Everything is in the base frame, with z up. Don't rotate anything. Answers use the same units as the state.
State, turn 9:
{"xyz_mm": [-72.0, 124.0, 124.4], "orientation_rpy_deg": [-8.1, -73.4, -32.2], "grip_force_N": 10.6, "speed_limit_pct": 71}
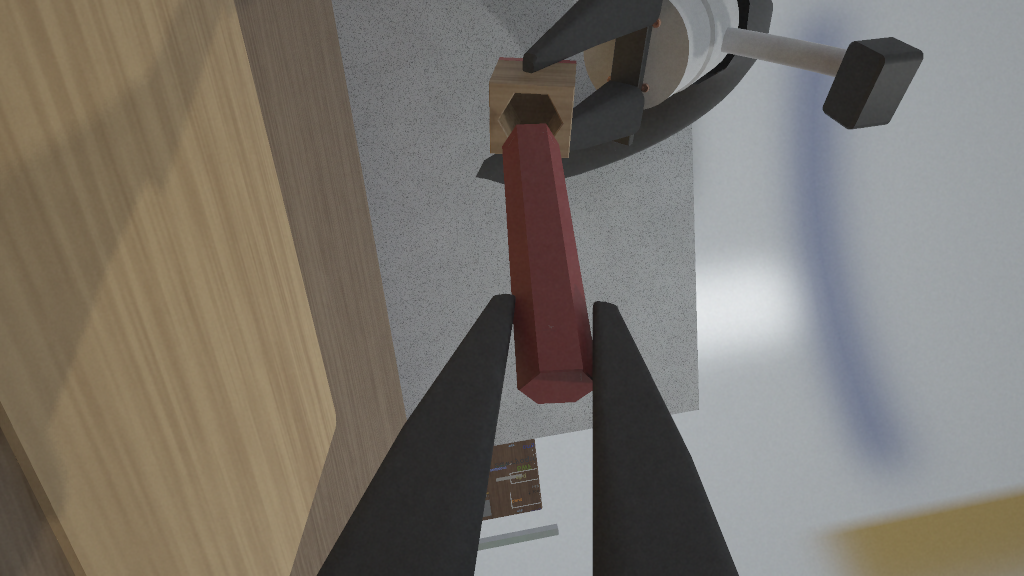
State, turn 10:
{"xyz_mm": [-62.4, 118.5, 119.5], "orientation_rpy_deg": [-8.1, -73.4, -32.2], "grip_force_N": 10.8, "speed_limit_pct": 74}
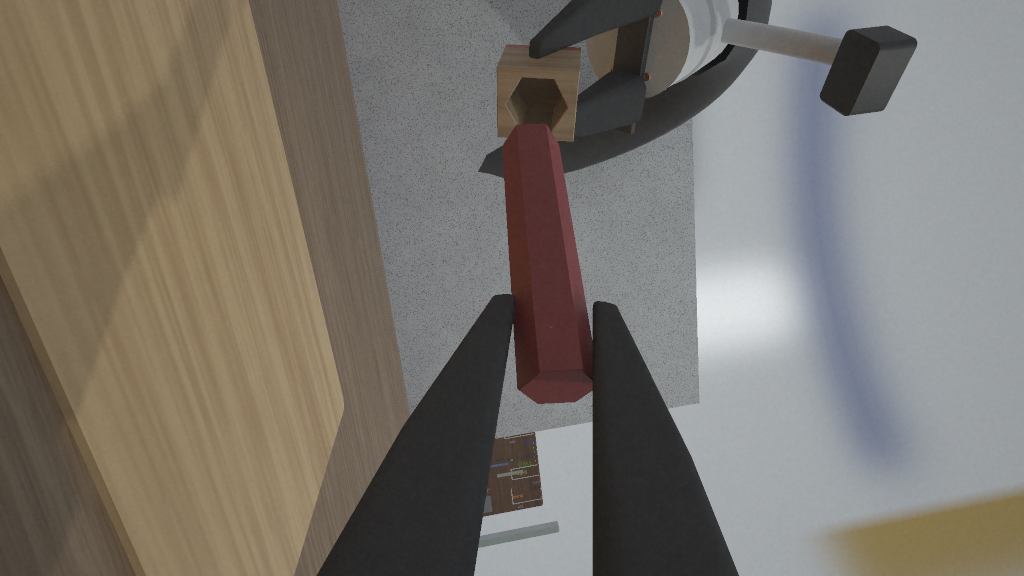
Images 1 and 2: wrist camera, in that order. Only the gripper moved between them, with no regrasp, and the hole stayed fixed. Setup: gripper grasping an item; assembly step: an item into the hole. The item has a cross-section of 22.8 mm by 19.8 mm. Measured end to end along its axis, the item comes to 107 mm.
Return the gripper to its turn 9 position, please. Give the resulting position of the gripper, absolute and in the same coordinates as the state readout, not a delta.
[-72.0, 124.0, 124.4]
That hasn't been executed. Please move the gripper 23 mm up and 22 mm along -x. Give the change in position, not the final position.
[-22.0, 0.0, 23.0]
